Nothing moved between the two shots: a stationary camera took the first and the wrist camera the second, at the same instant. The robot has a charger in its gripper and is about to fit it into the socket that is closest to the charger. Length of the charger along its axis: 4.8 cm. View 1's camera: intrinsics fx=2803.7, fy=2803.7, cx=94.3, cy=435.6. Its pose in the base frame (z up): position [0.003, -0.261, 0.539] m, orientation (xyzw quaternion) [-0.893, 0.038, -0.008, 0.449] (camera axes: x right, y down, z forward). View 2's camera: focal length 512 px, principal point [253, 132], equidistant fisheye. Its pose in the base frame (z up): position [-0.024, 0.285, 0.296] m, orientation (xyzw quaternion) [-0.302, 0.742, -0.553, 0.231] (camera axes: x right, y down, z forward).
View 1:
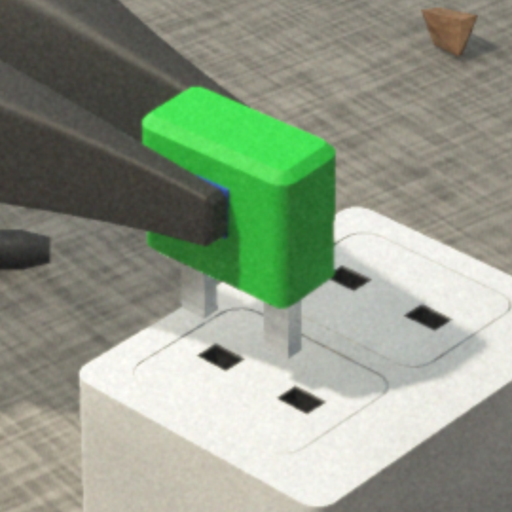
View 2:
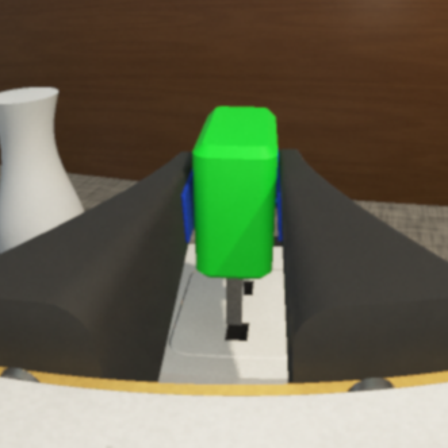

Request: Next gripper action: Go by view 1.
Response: Roll the charger 2.0 deg clockwise, as seen from its upper end. Shift the charger 4.2 mm right and 4.2 mm toward the camera. Then guide it straight in.
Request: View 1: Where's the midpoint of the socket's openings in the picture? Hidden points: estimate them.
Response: [260, 378]
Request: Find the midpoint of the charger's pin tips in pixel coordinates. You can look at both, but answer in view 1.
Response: [240, 330]
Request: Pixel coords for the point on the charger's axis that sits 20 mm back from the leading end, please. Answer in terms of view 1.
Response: [239, 248]
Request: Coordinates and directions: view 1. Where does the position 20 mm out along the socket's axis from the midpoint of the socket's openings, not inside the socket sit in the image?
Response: [262, 296]
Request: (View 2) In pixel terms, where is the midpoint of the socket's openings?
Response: [240, 308]
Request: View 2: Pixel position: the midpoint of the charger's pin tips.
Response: [236, 294]
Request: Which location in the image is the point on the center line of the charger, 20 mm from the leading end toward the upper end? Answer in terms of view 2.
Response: [237, 230]
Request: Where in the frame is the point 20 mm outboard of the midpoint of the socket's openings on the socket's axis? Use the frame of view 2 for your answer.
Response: [239, 249]
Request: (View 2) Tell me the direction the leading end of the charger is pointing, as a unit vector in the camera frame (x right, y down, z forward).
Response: [-0.02, 0.96, 0.28]
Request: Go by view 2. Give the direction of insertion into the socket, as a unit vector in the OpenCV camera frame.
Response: [0.01, 0.96, 0.28]
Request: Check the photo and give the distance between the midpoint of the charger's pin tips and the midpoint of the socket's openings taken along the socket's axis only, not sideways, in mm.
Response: 8.9
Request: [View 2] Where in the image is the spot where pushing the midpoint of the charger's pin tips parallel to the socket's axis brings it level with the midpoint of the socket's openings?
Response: [237, 320]
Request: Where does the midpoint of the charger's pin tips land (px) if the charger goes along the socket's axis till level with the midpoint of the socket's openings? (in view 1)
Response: [240, 366]
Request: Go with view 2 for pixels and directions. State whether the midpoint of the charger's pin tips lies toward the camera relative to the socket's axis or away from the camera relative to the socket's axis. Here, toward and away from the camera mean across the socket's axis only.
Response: toward
